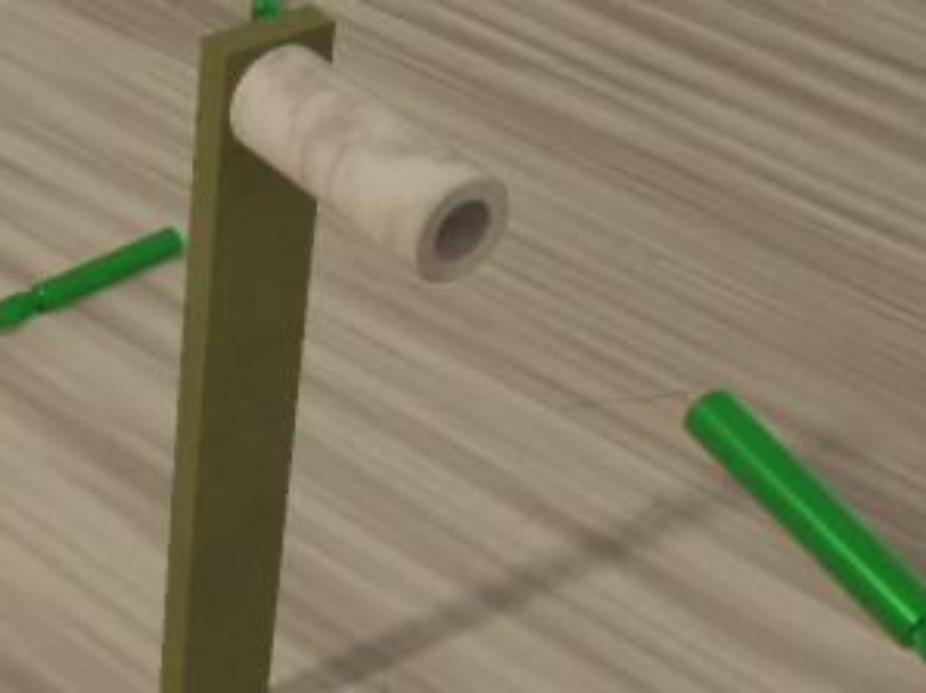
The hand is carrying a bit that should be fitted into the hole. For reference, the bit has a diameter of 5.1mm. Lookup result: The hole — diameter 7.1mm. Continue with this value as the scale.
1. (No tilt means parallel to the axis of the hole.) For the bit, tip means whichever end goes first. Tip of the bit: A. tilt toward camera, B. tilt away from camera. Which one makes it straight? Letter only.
B

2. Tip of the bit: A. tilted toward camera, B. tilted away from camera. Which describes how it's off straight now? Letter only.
A

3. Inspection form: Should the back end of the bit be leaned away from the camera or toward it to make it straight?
The back end should be leaned 8° toward the camera.

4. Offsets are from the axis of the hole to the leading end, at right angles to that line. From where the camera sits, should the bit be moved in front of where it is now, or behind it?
behind

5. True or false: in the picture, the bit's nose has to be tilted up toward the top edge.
False
